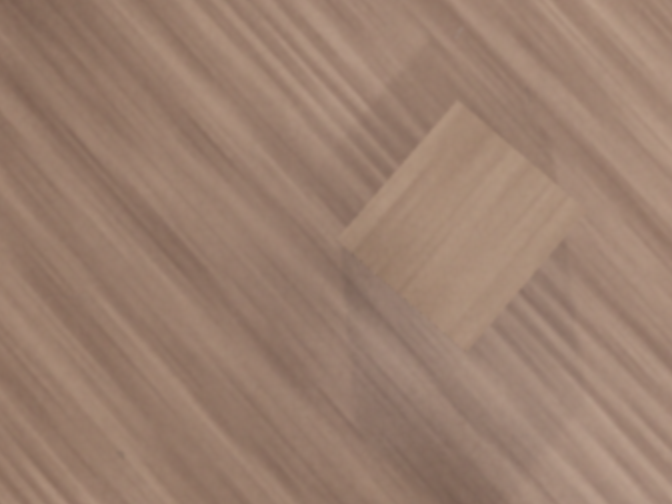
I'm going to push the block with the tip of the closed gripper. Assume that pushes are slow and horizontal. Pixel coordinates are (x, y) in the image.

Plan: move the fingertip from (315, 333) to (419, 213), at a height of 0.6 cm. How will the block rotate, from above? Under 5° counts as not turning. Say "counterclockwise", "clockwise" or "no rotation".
clockwise
